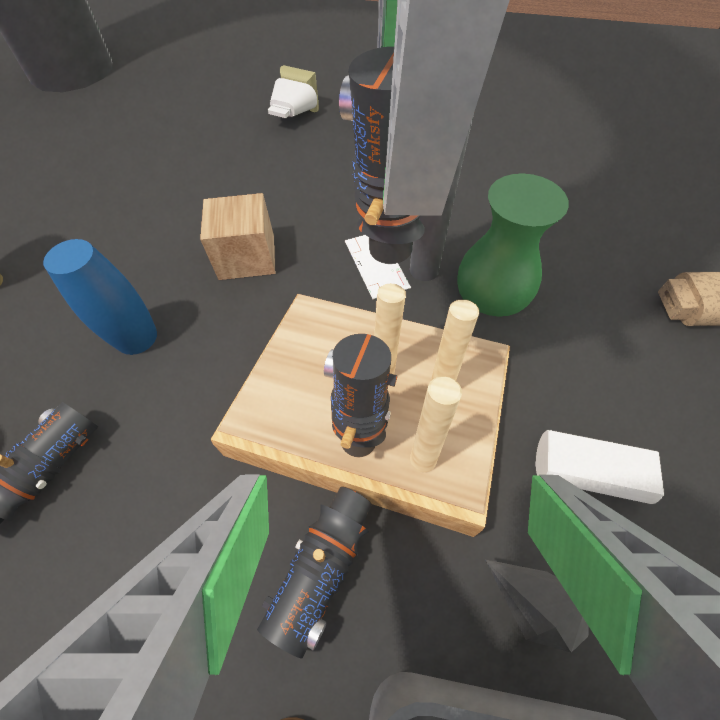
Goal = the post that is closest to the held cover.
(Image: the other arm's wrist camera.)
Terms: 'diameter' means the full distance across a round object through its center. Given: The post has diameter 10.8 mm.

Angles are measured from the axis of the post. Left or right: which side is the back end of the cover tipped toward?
Left
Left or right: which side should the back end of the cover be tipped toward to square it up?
Right
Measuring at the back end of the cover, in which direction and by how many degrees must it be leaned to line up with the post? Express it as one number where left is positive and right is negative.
-4.1°
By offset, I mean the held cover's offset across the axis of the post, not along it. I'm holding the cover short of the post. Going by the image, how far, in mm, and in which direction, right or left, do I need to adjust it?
1.9 mm, right
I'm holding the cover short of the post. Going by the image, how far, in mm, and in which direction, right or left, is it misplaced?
1.9 mm, left
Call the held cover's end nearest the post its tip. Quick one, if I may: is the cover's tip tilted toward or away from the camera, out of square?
Away
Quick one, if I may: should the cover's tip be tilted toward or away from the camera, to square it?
Toward
